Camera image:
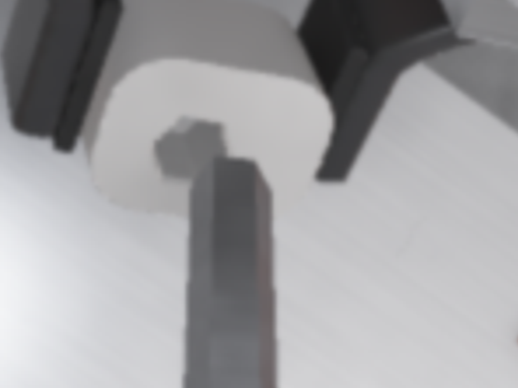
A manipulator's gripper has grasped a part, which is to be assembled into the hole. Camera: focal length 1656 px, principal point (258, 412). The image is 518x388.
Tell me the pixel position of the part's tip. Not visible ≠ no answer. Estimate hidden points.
(231, 185)

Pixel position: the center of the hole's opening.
(192, 152)

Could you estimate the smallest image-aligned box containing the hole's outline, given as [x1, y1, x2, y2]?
[154, 120, 228, 183]

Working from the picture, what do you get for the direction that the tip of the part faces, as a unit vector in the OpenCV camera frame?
[-0.01, -0.64, 0.77]

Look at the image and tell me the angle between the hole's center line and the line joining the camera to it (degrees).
36

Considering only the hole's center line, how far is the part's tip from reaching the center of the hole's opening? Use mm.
12.0 mm

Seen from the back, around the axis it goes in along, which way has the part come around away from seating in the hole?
Counterclockwise

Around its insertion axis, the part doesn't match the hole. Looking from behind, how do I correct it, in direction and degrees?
Clockwise by 13°

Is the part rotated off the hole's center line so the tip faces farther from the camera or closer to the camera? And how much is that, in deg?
7° farther

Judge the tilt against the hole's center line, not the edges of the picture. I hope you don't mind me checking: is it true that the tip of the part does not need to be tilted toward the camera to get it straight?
No

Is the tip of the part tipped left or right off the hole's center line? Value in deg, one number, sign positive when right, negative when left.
+11

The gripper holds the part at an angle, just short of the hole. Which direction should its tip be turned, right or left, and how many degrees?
Left, 11 degrees

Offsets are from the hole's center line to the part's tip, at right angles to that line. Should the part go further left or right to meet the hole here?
left

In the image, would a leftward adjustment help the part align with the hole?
Yes

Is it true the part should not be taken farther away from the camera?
No

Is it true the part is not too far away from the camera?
Yes
